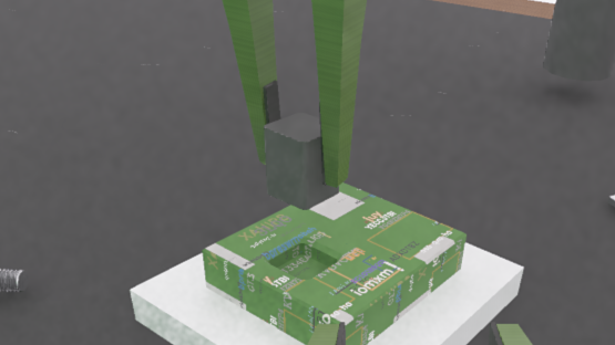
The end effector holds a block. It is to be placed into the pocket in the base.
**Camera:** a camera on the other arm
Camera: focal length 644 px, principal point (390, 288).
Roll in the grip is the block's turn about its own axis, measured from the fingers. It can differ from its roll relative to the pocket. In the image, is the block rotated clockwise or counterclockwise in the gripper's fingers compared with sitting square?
clockwise
